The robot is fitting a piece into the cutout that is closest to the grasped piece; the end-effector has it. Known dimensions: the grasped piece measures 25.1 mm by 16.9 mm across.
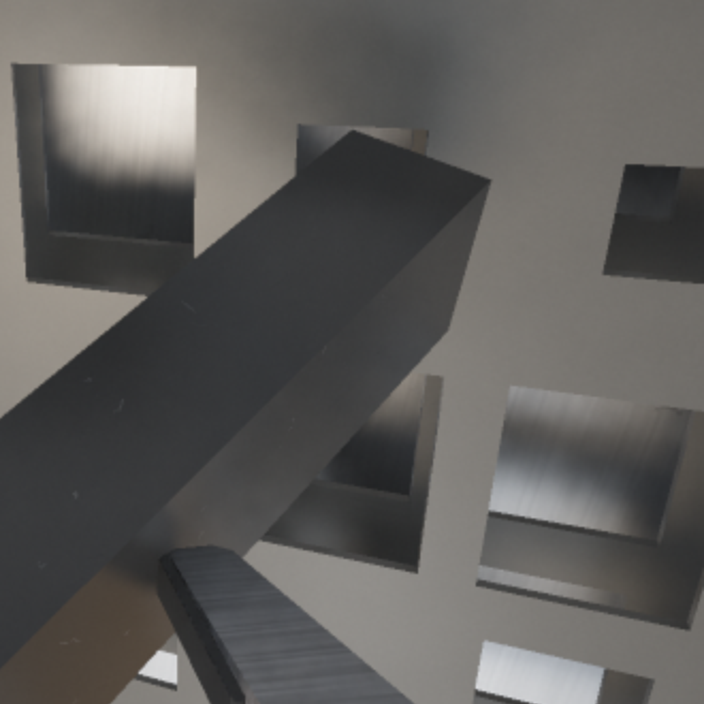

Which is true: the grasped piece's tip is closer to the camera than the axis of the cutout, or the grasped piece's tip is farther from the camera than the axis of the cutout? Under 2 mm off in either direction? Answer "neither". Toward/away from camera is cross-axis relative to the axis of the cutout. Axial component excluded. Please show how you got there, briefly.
Leading end at (400, 230), cutout at (355, 202)
Gap along the axis ≈ 18.9 mm
Pushed straight in, it lands at (391, 166)
Its miss has a component of 33.6 px closer to the camera
Scale that way ≈ 5.91 px/mm
Offset = 33.6 / 5.91 = 5.7 mm
Final answer: closer
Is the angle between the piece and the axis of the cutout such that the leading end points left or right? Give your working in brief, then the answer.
Leading end at (400, 230)
50 mm back along its center line: (169, 452)
If it were straight, that would be at (438, 508)
The difference has a component of 271.5 px left
At about 11.07 px/mm, that's 271.5 / 11.07 = 24.5 mm
Its tail end leans asin(24.5 / 50) = 29° that way, so its leading end points right
Final answer: right
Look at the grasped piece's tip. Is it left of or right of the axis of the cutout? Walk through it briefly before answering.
Leading end at (400, 230), cutout at (355, 202)
Gap along the axis ≈ 18.9 mm
Pushed straight in, it lands at (391, 166)
Its miss has a component of 39.8 px right
Scale that way ≈ 7.55 px/mm
Offset = 39.8 / 7.55 = 5.3 mm
Final answer: right
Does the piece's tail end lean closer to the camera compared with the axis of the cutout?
no
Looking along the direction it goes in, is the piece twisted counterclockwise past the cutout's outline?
No.
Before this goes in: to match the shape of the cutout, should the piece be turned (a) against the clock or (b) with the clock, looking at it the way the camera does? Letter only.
a
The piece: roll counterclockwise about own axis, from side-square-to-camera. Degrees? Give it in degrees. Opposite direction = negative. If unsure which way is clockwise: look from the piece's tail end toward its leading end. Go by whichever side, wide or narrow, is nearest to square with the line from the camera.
23
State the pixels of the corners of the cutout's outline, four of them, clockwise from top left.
(297, 124), (429, 129), (412, 279), (289, 266)
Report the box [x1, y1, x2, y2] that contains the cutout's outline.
[289, 124, 429, 279]
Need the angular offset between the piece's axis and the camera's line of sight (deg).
42
